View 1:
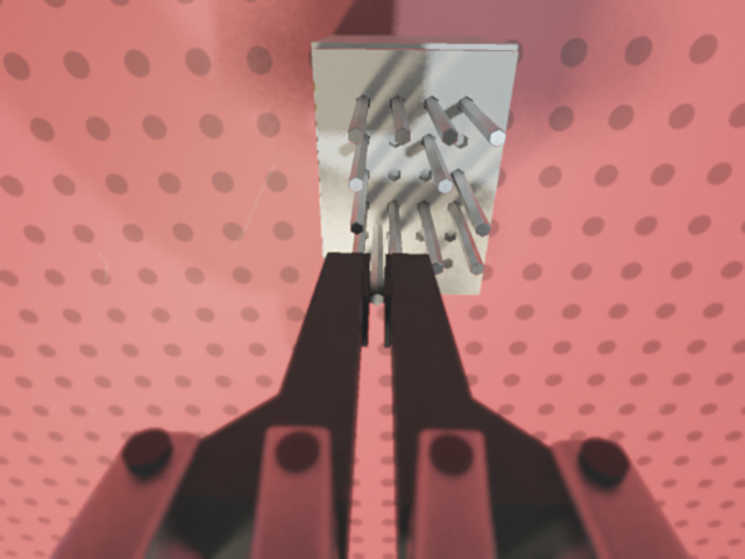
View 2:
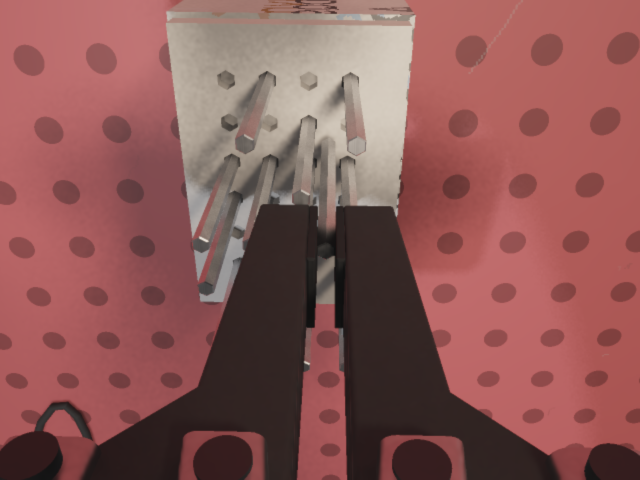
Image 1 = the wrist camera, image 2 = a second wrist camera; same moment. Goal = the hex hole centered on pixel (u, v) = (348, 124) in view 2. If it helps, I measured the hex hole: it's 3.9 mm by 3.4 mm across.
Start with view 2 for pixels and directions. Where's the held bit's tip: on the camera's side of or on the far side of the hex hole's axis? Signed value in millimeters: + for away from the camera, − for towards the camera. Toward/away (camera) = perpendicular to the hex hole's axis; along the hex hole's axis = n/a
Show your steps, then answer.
View 2: tip at (328,144), hex hole at (348,124)
View 1: tip at (377,228), hex hole at (363,235)
Let g be the gap along the axis, d the offset away from view 2's camera, and s the offset to the right in view 2
s ≈ -4.2 mm
In view 2 it looks 3.7 mm out along the axis: 0.33 g + 0.94 d + 0.05 s = 3.7
In view 1 it looks -2.0 mm out along the axis: 0.43 g - 0.9 d + 0.12 s = -2.0
Solving: g = 3.0 mm, d = 3.1 mm
=> 3.1
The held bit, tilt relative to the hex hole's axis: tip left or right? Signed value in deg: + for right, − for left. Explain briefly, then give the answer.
Tip at (328,144)
30 mm back along its center line: (326,223)
If it were straight, that would be at (327,214)
The difference has a component of 1.2 px left
At about 6.3 px/mm, that's 1.2 / 6.3 = 0.2 mm
Its tail end leans asin(0.2 / 30) = 0° that way
=> 0
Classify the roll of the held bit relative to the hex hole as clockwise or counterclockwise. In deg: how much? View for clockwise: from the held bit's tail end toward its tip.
0°
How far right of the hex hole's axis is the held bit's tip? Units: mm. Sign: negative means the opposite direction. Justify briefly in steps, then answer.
Tip at (328,144), hex hole at (348,124)
Gap along the axis ≈ 2.9 mm
Pushed straight in, it lands at (328,139)
Its miss has a component of 20.5 px left
Scale that way ≈ 4.85 px/mm
Offset = 20.5 / 4.85 = 4.2 mm
=> -4.2
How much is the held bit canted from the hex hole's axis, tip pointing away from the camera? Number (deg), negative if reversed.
-3
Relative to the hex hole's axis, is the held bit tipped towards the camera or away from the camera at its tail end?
away
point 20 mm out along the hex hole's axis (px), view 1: (360,270)
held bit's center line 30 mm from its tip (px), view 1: (377,281)
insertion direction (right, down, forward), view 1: [0.02, -0.52, 0.86]
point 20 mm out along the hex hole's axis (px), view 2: (351,163)
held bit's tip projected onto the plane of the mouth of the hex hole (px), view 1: (377,224)
